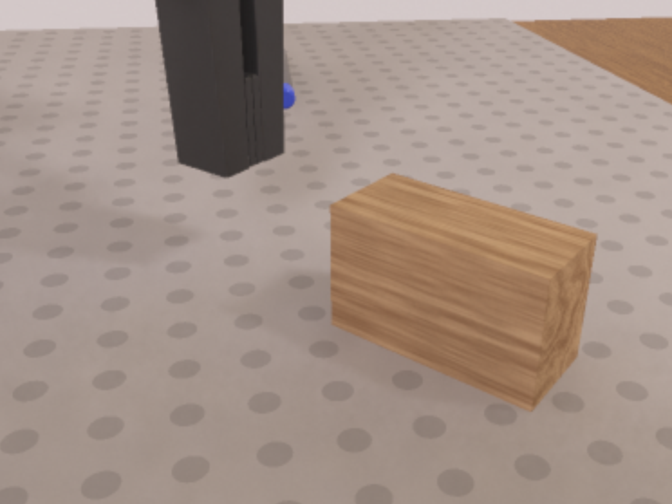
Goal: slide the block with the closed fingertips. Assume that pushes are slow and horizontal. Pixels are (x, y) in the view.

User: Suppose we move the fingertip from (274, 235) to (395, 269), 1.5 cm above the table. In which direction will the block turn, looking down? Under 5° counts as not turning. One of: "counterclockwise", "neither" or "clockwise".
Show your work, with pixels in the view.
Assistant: In the view, it goes mostly right.
The center of mass is at (455, 282).
The push's line passes through the center of mass.
Pushing right, through the center of mass, slides it with almost no turn.
Answer: neither
